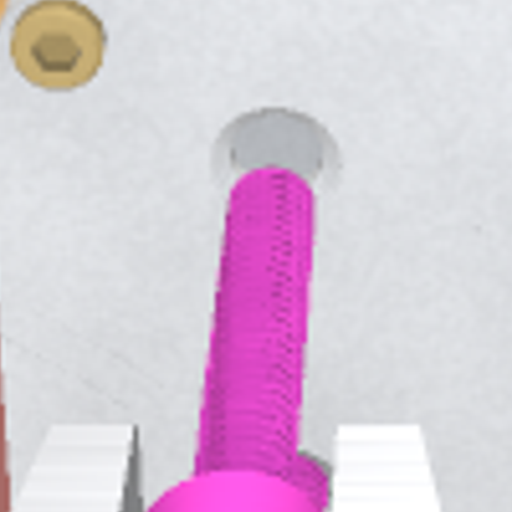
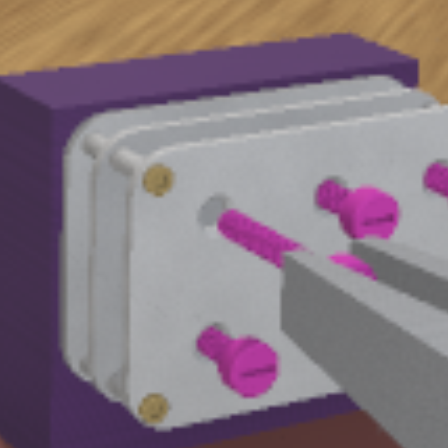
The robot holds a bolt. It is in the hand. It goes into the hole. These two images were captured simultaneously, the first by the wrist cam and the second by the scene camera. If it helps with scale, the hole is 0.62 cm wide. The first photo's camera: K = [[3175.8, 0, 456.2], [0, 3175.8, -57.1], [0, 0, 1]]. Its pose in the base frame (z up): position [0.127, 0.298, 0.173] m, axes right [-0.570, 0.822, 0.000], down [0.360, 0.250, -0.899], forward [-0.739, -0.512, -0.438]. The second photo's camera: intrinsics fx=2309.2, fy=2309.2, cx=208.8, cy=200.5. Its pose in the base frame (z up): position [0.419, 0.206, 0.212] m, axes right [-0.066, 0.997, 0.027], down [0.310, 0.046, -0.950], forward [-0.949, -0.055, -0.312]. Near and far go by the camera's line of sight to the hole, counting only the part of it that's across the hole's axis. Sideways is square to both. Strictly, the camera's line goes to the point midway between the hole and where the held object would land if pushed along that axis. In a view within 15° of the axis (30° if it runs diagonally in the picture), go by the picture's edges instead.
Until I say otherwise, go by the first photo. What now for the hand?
It's lined up and straight, so push it straight in.
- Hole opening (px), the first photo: (275, 165)
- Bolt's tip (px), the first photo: (272, 203)
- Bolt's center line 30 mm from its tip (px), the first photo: (245, 469)
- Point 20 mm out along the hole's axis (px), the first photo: (259, 327)
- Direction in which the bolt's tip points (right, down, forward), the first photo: [0.00, -0.44, 0.90]
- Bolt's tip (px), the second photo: (229, 223)
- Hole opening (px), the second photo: (216, 215)
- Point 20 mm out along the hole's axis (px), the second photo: (270, 245)
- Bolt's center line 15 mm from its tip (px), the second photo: (269, 245)
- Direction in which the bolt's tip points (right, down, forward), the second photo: [-0.51, -0.28, 0.81]
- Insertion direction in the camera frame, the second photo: [-0.51, -0.28, 0.81]
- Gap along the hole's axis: 0.0049 m
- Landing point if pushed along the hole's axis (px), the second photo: (216, 216)
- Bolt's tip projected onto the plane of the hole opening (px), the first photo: (275, 166)
